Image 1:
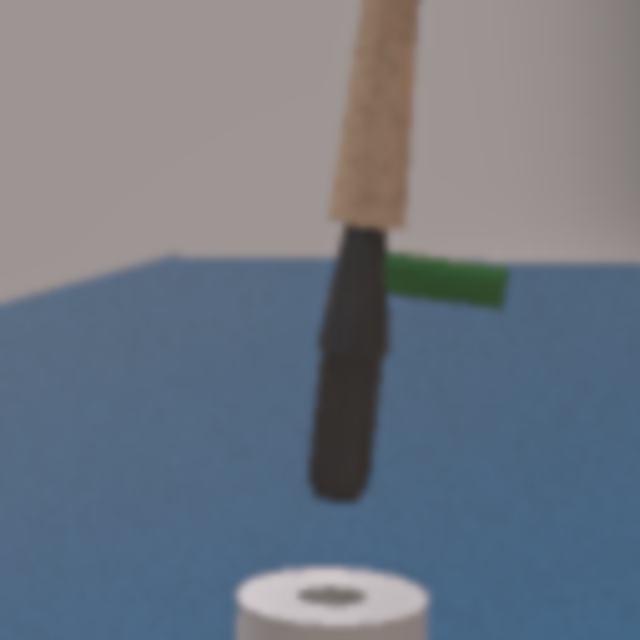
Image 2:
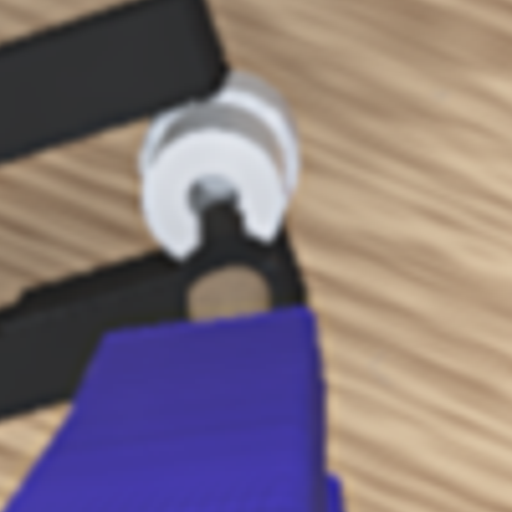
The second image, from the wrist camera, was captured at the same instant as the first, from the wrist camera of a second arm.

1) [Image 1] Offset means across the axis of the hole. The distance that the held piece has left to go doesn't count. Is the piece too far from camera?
Yes

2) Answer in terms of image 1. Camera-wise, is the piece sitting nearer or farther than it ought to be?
farther

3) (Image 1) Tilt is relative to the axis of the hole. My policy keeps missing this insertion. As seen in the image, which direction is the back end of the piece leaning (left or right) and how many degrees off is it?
Right, 5 degrees

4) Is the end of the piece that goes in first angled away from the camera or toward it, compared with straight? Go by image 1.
toward
